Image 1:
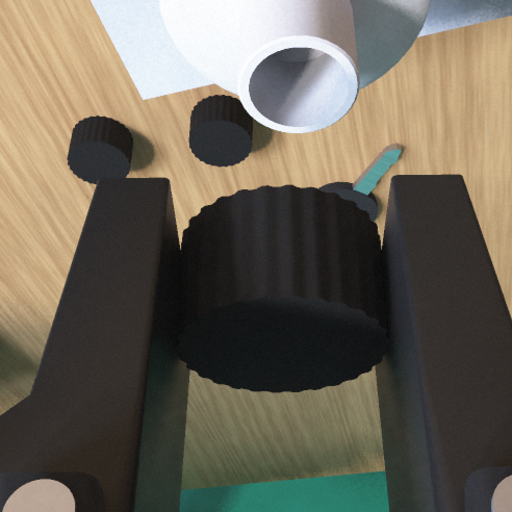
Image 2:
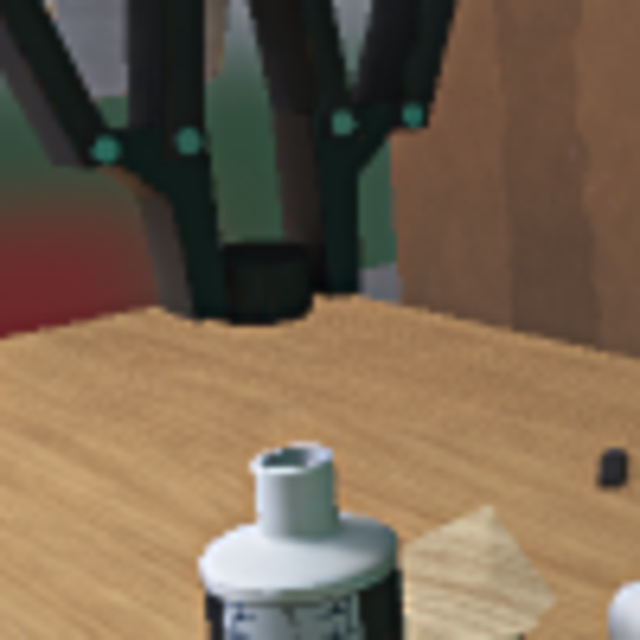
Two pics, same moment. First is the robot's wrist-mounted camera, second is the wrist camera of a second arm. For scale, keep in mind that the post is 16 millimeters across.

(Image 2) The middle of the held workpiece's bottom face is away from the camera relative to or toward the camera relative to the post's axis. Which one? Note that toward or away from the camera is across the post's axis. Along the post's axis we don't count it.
away
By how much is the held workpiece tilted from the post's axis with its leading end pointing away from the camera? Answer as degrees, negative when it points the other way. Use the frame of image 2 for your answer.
4.8
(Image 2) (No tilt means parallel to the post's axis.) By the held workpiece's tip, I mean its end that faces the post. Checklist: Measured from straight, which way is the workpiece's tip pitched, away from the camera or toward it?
The tip is pitched 4.8° away from the camera.
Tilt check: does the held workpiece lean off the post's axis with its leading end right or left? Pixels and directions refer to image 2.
left
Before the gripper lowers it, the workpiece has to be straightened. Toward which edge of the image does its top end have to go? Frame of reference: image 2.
Left
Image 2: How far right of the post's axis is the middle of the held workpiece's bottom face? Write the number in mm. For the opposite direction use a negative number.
-4
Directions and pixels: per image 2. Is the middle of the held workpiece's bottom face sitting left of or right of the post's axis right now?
left
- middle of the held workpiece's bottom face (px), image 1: (280, 247)
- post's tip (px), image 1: (298, 89)
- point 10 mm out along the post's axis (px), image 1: (300, 143)
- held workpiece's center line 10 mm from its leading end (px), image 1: (282, 331)
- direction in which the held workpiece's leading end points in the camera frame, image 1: [-0.02, -0.87, 0.49]
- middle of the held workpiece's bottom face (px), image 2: (261, 311)
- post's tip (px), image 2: (293, 457)
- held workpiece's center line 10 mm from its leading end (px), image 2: (258, 263)
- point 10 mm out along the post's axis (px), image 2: (289, 409)
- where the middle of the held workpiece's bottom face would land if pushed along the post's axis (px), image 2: (273, 455)
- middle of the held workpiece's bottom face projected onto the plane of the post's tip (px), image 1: (278, 61)
